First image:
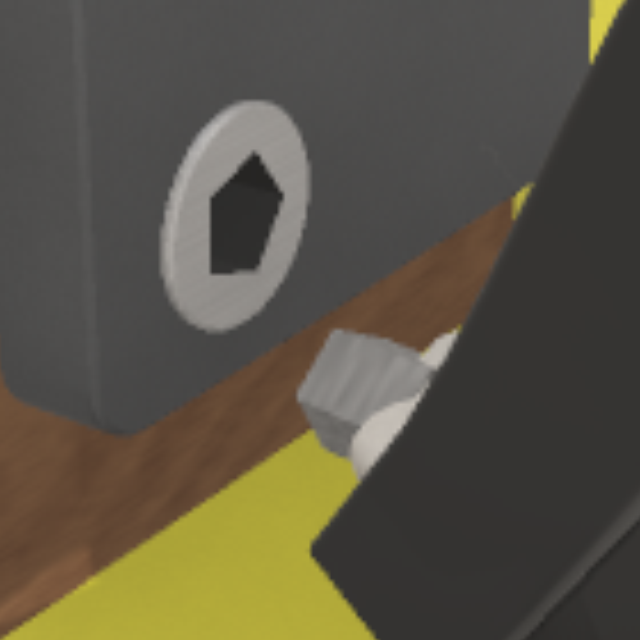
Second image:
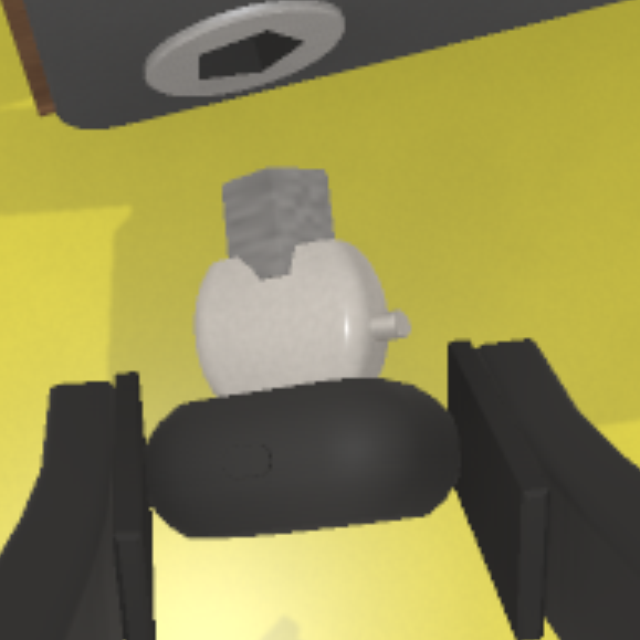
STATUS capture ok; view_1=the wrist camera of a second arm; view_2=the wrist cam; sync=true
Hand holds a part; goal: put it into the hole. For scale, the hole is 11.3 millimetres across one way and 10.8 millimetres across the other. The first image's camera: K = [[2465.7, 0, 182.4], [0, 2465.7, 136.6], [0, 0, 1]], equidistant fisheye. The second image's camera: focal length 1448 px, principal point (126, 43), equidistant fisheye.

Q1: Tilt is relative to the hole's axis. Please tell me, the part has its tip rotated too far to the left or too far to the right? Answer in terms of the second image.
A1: Too far to the right.
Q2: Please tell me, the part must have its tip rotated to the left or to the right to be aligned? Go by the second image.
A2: To the left.
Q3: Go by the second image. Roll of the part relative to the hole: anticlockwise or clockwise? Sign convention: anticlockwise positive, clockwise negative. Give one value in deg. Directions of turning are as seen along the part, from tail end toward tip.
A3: 27
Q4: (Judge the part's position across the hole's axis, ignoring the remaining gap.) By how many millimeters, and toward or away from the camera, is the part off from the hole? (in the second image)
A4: 13.7 mm away from the camera.
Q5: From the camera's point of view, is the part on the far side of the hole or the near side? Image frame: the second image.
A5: The far side
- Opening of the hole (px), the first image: (243, 218)
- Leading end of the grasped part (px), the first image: (339, 383)
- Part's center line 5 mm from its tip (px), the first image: (382, 402)
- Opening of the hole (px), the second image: (247, 56)
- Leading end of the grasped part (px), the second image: (275, 180)
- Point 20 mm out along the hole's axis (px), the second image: (302, 250)
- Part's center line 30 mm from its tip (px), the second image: (305, 467)
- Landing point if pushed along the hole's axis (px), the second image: (252, 99)
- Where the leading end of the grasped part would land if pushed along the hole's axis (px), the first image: (253, 356)
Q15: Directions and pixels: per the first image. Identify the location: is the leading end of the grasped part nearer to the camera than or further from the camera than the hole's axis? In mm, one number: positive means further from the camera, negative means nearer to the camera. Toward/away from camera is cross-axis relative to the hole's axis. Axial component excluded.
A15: 7.8
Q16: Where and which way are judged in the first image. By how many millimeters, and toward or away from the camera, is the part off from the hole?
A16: 7.8 mm away from the camera.
